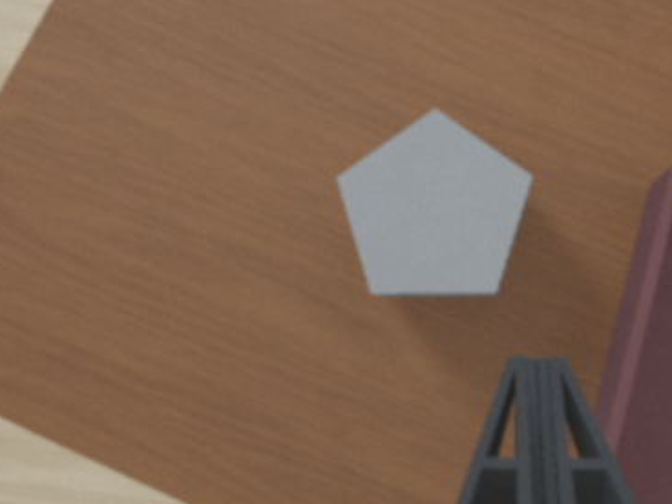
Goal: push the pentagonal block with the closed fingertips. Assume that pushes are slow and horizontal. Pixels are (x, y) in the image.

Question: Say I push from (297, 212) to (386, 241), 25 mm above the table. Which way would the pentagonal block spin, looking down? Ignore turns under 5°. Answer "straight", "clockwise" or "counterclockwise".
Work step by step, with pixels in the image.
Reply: In the image, it goes mostly right.
The center of mass is at (438, 216).
The push's line passes below the center of mass.
Pushing right, below the center of mass, turns it counterclockwise.
Answer: counterclockwise
